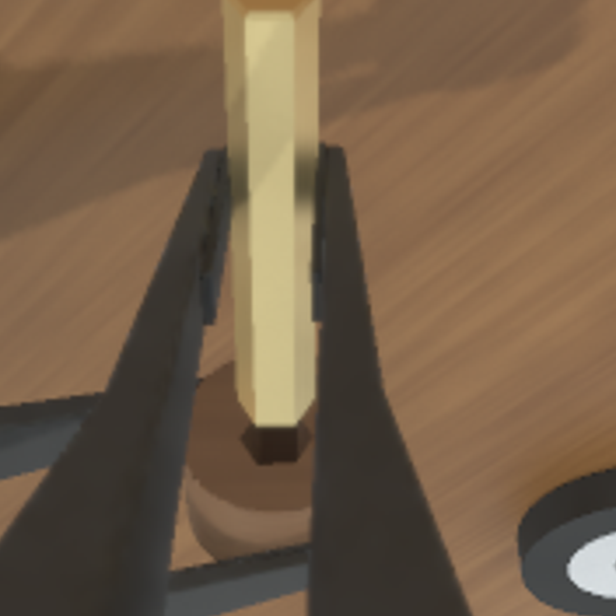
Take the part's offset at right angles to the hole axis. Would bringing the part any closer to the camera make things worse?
Yes
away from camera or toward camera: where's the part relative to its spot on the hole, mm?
toward camera, 7.1 mm
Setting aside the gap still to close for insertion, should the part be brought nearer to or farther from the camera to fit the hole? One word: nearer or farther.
farther
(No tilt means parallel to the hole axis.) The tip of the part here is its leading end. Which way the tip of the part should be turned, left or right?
It should be turned to the right.
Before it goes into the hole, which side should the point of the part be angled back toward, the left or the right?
It should be angled back toward the right.
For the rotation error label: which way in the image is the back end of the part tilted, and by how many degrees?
Right, 2.0°
